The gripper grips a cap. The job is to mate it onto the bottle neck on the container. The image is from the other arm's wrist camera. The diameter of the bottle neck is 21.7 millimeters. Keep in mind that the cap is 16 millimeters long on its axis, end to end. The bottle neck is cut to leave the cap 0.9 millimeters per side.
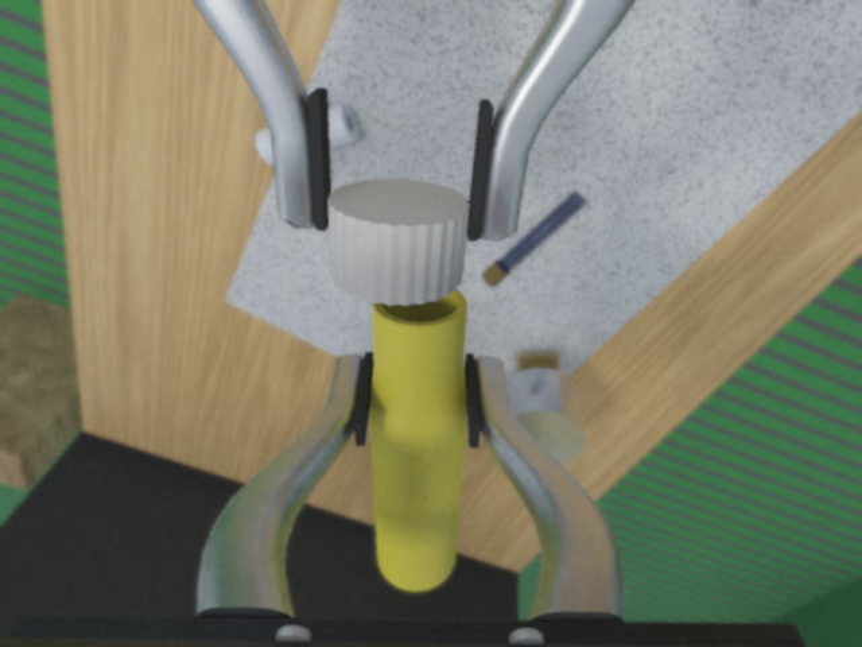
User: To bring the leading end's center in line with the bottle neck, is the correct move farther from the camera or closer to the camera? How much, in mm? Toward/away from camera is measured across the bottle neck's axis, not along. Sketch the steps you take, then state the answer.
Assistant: Leading end at [397, 272], bottle neck at [420, 300]
Gap along the axis ≈ 7.4 mm
Pushed straight on, it lands at [397, 302]
Its miss has a component of 1.5 px closer to the camera
Scale that way ≈ 2.25 px/mm
Offset = 1.5 / 2.25 = 0.7 mm
Final answer: farther, 0.7 mm
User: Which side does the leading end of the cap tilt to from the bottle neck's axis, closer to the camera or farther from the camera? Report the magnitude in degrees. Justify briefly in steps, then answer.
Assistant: If it were straight, the cap would be seen about 63° from end-on
It's seen about 64° from end-on
Its tail end leans 64 - 63 = 1° farther from the camera, so its leading end points closer to the camera
Final answer: closer, 1°
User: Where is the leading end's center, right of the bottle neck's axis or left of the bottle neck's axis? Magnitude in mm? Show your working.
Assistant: Leading end at [397, 272], bottle neck at [420, 300]
Gap along the axis ≈ 7.4 mm
Pushed straight on, it lands at [397, 302]
Its miss has a component of 22.4 px left
Scale that way ≈ 4.43 px/mm
Offset = 22.4 / 4.43 = 5.1 mm
Final answer: left, 5.1 mm
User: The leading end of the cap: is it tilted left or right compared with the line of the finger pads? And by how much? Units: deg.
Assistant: 0°
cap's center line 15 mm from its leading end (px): [399, 206]
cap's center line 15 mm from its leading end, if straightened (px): [396, 206]
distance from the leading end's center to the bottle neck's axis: 5.1 mm
